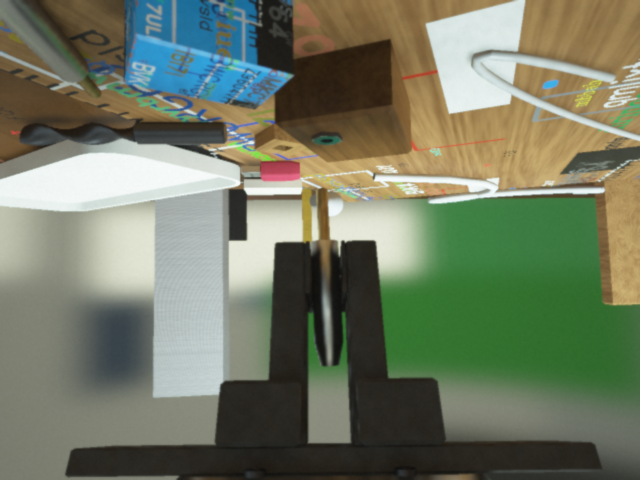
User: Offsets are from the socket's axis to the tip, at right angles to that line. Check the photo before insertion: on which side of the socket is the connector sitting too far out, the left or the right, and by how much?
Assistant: The left, 2.1 mm

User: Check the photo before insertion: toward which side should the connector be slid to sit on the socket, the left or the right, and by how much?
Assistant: The right, 2.1 mm

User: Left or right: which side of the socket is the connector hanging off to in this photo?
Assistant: left

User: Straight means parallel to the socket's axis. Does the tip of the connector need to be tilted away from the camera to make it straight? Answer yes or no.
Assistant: no

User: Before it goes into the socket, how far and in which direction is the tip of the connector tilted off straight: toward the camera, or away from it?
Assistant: 7° away from the camera

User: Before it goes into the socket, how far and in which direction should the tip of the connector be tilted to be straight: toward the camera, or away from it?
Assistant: 7° toward the camera
